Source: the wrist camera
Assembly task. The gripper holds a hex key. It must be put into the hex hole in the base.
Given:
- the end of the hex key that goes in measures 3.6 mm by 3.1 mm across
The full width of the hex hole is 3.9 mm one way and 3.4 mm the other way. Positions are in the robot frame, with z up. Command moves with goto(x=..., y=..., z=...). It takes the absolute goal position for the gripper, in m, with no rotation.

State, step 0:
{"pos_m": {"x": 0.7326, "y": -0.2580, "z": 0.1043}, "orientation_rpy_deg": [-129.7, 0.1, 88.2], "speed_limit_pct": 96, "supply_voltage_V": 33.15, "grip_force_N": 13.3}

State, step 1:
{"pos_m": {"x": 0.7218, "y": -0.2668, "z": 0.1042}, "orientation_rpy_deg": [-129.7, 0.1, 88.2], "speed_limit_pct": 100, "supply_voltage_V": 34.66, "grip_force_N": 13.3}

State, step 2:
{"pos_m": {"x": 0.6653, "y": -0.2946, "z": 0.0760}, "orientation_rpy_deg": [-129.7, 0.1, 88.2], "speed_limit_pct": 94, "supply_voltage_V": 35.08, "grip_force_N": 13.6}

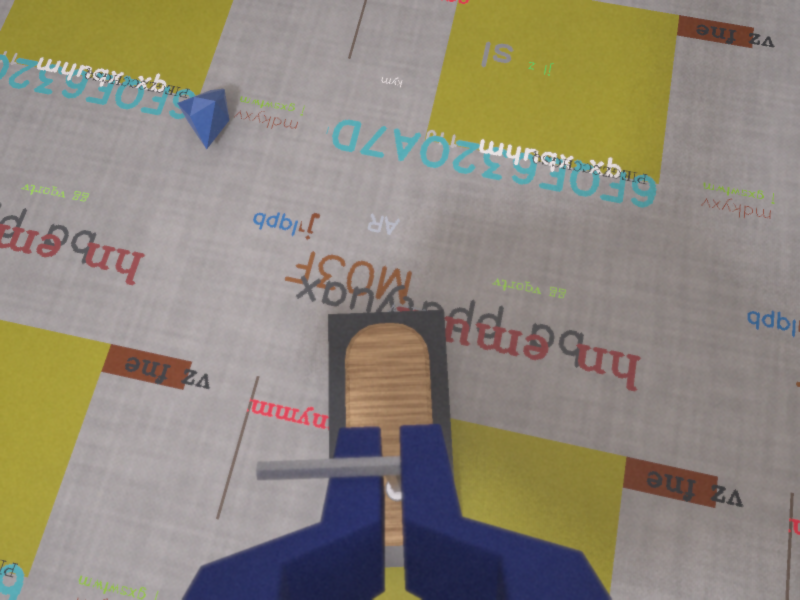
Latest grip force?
13.6 N

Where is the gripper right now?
{"x": 0.6653, "y": -0.2946, "z": 0.0760}
